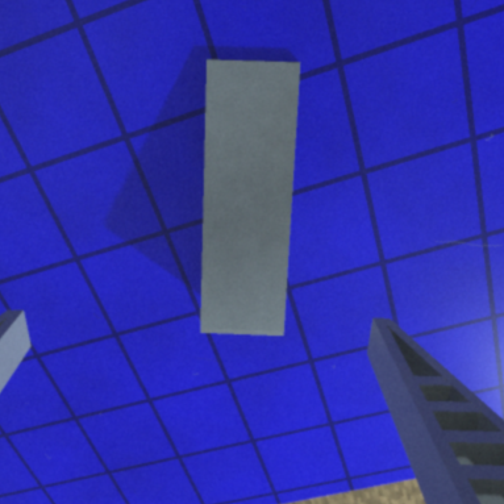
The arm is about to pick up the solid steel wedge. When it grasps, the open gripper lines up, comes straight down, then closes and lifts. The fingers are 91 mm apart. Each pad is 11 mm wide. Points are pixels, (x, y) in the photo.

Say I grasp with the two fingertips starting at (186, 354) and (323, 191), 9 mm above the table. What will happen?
A finger catches its edge, and pushes it aside.
